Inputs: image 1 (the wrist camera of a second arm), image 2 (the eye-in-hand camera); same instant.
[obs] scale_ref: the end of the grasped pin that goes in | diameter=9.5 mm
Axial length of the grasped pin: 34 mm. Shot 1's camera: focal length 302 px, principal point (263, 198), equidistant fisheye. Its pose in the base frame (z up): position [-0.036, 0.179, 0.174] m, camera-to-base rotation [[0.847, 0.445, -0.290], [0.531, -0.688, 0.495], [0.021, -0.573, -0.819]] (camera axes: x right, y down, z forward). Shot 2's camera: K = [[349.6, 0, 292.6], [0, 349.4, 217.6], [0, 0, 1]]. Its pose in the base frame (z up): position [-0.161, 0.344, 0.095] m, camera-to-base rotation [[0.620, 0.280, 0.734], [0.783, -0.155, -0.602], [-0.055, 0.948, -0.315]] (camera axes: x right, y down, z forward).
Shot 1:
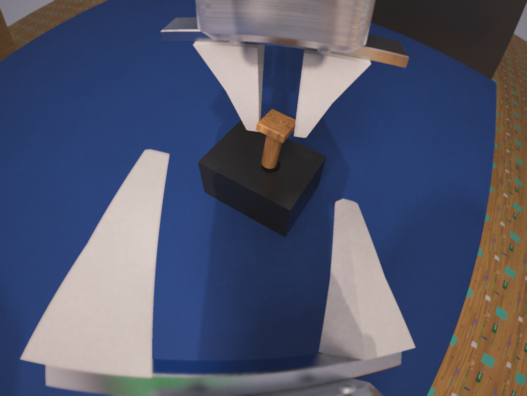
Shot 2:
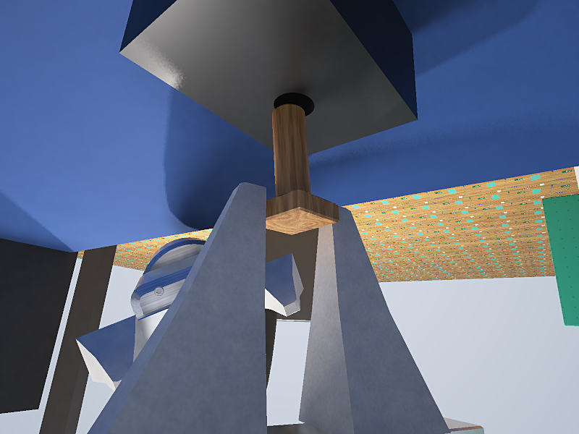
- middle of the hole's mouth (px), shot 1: (271, 165)
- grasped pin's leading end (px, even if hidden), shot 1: (268, 163)
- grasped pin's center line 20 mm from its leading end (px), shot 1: (274, 140)
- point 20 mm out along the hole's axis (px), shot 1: (272, 142)
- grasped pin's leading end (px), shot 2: (288, 112)
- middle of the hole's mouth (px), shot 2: (294, 106)
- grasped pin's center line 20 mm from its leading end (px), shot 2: (292, 175)
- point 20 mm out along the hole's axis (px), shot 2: (290, 168)
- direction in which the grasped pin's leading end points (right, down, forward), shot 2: [-0.06, -0.95, 0.30]
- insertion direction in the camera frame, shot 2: [0.05, -0.95, 0.31]
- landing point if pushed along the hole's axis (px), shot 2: (288, 105)
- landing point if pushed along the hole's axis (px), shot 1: (268, 166)
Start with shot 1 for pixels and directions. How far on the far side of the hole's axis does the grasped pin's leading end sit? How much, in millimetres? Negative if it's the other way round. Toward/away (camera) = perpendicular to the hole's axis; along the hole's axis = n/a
-0.6
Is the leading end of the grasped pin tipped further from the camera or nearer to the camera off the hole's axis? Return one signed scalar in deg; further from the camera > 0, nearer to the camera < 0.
-2
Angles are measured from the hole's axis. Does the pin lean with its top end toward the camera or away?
away
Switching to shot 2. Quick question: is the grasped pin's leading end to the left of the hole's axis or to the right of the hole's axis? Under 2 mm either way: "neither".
neither
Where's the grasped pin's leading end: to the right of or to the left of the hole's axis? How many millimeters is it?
1.5 mm left
